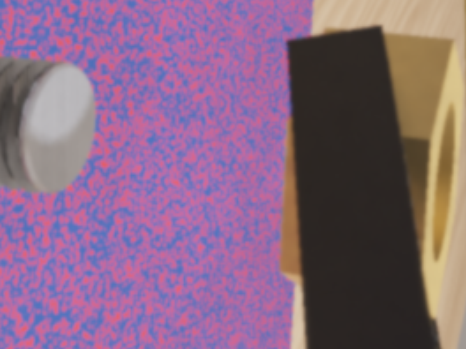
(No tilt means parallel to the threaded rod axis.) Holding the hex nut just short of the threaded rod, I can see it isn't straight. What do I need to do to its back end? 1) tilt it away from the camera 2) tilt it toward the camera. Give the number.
2

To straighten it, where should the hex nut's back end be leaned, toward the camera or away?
It should be leaned toward the camera.

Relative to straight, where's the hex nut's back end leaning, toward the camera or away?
It's leaning away from the camera.

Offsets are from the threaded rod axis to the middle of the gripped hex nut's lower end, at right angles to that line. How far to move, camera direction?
2.4 mm toward the camera.

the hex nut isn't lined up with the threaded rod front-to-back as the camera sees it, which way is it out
back, away from the camera
